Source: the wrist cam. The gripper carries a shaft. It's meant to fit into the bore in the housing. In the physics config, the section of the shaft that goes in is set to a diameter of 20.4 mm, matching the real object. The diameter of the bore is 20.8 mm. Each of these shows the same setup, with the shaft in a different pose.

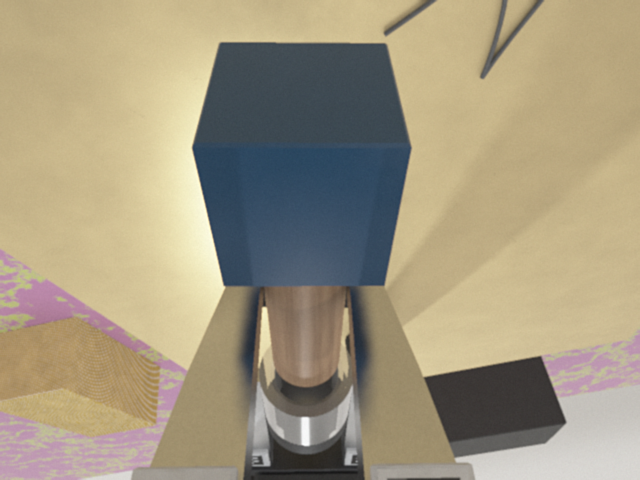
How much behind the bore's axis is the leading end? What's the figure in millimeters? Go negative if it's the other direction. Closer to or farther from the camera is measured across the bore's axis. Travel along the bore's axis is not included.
0
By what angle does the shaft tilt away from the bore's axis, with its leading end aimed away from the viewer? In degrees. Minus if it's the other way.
0
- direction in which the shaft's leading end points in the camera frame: [-0.02, 0.67, 0.75]

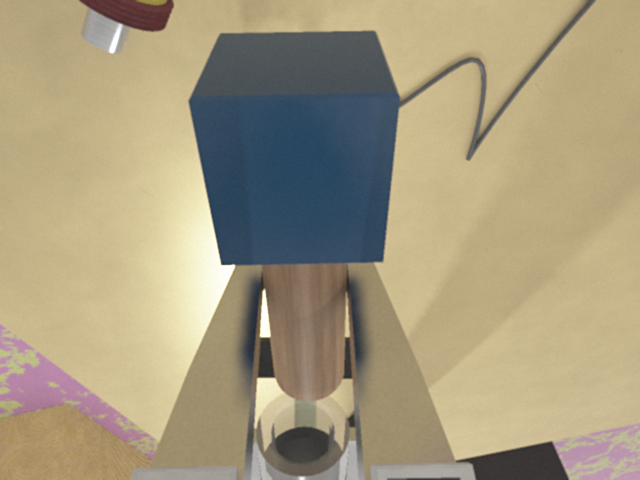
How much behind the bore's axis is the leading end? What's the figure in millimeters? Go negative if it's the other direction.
3
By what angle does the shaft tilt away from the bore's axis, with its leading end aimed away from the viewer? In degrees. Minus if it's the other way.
2
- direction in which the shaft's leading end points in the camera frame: [0.01, 0.77, 0.64]

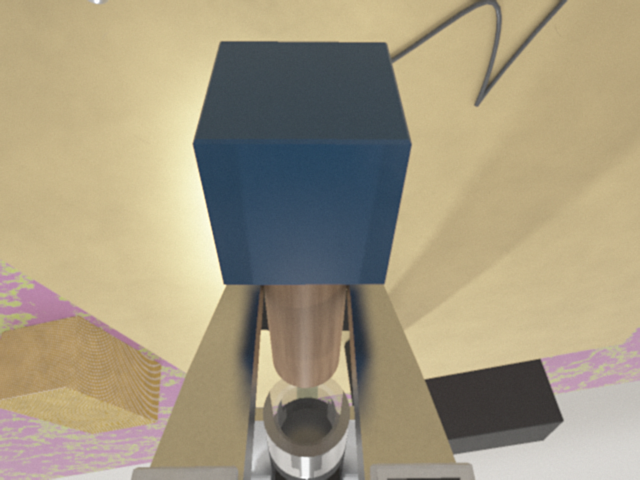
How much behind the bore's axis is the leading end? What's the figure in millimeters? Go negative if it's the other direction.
5
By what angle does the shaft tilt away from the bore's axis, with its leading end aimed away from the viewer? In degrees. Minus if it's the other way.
-1
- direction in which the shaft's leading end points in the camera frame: [-0.02, 0.67, 0.74]

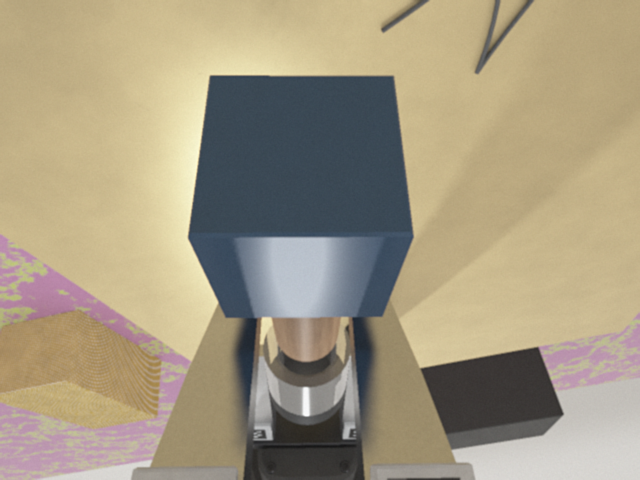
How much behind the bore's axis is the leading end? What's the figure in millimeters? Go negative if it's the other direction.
-2
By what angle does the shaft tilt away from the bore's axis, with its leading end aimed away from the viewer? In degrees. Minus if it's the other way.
13
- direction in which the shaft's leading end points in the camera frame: [-0.02, 0.48, 0.88]

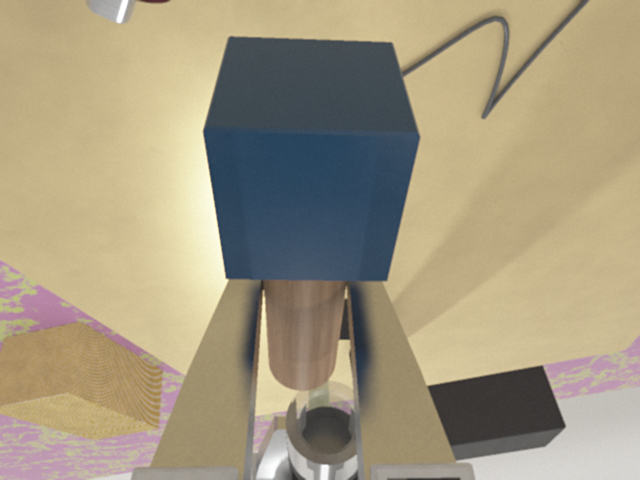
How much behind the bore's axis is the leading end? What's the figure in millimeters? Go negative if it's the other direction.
3
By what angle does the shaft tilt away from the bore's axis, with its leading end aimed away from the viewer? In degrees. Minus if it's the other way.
-2
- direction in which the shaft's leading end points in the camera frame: [-0.04, 0.69, 0.72]

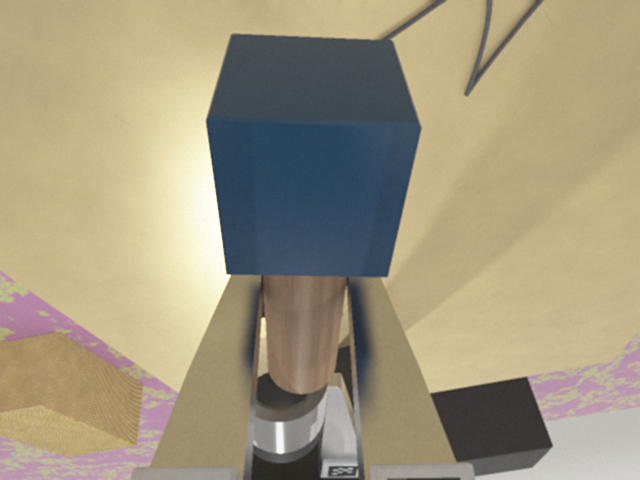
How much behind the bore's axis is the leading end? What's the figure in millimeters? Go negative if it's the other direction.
-1
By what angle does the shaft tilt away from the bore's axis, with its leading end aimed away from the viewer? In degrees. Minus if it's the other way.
-2
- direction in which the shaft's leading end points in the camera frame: [-0.05, 0.71, 0.70]

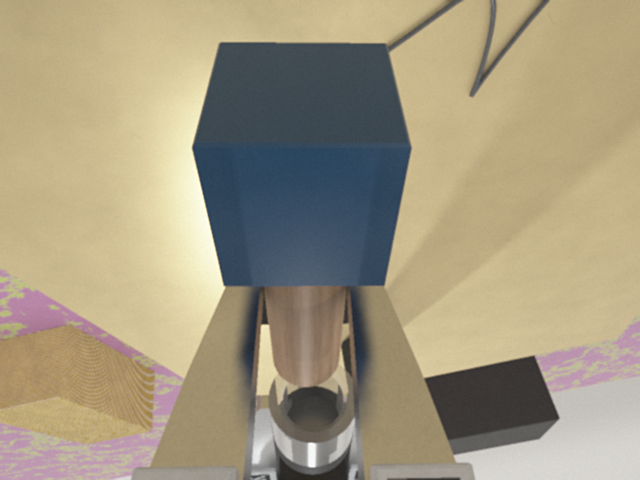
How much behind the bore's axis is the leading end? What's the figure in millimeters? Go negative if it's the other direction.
3
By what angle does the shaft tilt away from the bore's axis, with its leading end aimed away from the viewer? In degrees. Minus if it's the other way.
0
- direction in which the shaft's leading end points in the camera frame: [-0.02, 0.67, 0.75]

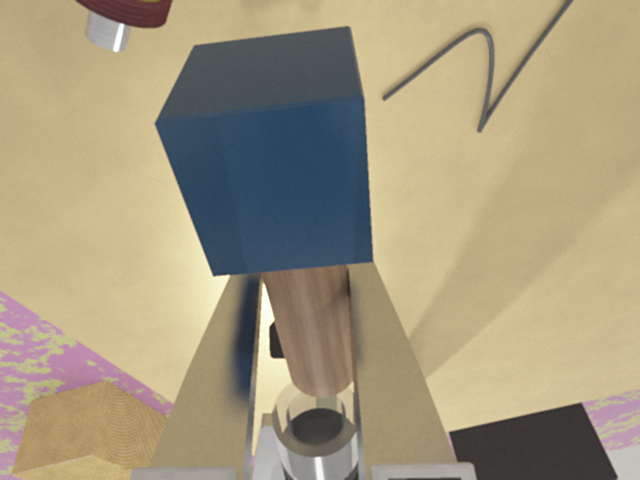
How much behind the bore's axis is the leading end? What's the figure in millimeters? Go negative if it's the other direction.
-2
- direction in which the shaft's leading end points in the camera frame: [0.11, 0.74, 0.66]
